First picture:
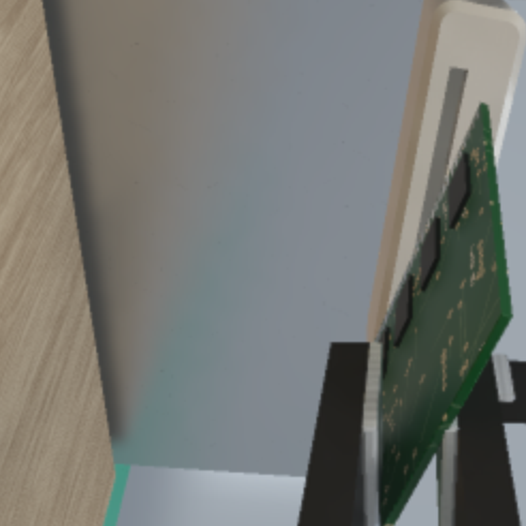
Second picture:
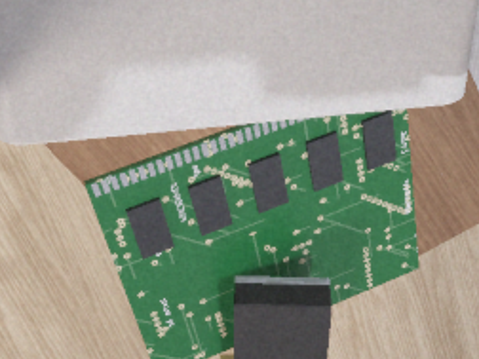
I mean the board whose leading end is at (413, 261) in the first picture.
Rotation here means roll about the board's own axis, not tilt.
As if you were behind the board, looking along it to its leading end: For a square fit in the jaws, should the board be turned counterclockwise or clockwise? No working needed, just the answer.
counterclockwise
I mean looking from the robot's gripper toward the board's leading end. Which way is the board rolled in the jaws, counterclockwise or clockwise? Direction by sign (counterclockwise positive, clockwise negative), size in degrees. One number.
-20
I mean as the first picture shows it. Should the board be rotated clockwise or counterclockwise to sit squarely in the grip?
counterclockwise
